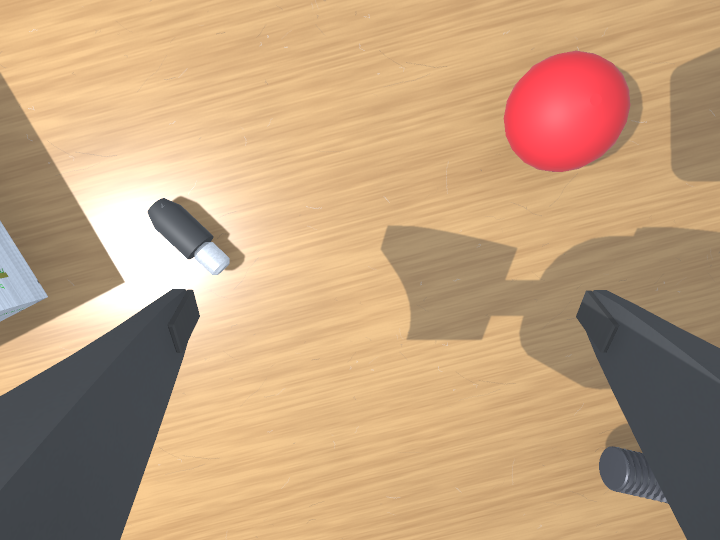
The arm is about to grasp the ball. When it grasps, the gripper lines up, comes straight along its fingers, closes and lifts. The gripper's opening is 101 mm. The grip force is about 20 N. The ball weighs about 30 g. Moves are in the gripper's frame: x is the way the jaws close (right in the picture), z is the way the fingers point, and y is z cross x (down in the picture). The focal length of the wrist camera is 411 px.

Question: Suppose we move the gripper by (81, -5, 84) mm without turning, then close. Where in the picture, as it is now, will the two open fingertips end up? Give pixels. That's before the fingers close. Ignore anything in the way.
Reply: (446, 173) and (678, 175)

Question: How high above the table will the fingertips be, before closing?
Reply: 18 mm

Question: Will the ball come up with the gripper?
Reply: No.
